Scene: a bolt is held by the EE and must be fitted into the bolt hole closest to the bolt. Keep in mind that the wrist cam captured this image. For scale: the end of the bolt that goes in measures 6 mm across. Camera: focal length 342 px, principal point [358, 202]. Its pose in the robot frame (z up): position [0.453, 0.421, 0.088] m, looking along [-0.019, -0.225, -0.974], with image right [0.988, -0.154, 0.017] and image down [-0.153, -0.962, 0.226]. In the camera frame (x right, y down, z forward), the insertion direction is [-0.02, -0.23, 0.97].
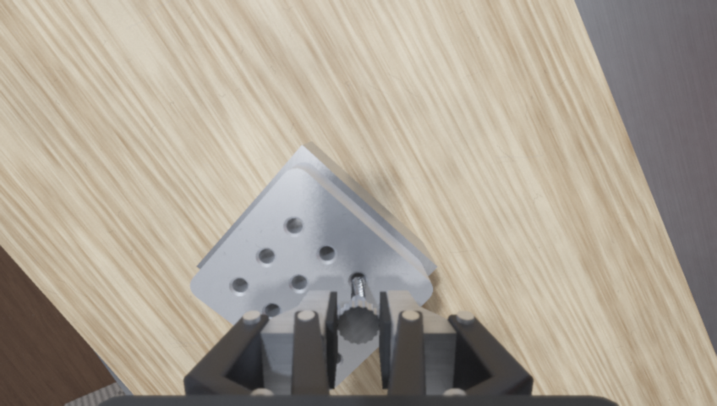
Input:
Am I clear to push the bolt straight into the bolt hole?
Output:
Yes. It's lined up and straight, so slide it straight in.

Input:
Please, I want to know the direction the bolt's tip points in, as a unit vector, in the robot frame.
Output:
[0.02, 0.00, -1.00]

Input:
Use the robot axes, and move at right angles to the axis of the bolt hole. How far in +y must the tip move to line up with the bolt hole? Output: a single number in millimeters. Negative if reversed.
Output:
0.0

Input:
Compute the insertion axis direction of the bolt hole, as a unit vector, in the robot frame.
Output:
[0.00, 0.00, -1.00]

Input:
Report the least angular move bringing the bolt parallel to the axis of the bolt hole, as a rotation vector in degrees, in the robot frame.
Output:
[0, 1, 0]
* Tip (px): [358, 283]
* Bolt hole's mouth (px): [358, 280]
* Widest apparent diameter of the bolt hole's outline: 16 px
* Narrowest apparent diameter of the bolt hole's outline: 15 px
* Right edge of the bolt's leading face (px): [365, 282]
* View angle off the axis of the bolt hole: 26°
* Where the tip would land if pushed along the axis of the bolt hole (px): [358, 280]
